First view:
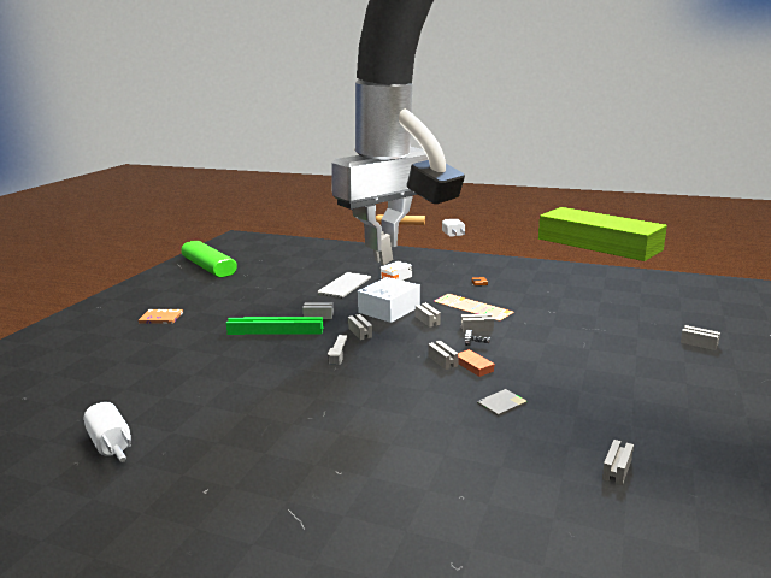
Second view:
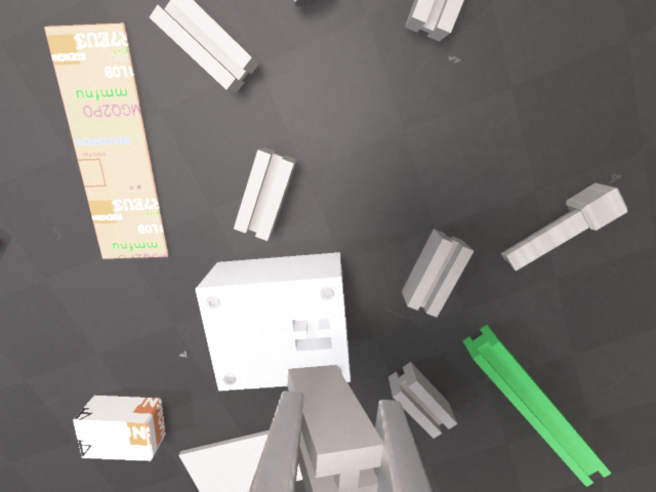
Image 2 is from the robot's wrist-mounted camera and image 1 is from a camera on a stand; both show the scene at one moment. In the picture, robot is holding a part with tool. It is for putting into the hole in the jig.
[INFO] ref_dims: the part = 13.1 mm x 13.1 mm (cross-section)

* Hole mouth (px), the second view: (312, 334)
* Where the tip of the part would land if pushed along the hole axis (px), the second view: (317, 316)
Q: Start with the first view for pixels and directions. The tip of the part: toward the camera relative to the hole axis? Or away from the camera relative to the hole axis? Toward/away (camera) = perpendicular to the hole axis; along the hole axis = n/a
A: Toward
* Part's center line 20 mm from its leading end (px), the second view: (333, 441)
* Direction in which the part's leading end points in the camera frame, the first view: [0.12, 0.77, 0.63]
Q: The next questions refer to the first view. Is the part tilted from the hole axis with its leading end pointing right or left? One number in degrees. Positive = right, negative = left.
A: +6.1
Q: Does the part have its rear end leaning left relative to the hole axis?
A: Yes
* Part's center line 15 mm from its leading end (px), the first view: (382, 248)
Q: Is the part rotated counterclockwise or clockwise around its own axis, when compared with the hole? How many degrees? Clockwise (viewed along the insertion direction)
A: 10.4° clockwise
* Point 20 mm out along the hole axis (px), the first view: (380, 274)
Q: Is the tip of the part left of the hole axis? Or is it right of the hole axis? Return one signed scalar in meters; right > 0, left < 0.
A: +0.0040
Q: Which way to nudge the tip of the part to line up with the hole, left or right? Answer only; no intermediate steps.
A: Left
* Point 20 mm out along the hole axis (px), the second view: (308, 369)
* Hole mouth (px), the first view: (381, 291)
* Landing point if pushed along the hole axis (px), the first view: (385, 294)
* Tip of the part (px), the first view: (384, 260)
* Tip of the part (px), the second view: (311, 389)
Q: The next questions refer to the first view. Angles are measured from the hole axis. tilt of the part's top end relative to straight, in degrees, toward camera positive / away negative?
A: +17.9°
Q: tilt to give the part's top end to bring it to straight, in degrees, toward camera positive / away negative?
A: -17.9°
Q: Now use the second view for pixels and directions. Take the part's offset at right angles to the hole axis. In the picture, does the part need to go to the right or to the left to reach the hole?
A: It needs to go to the left.
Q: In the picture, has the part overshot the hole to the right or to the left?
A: It has overshot to the right.
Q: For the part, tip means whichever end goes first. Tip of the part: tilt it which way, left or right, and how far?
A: 16.2° to the right
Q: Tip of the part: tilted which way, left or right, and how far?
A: 16.2° to the left
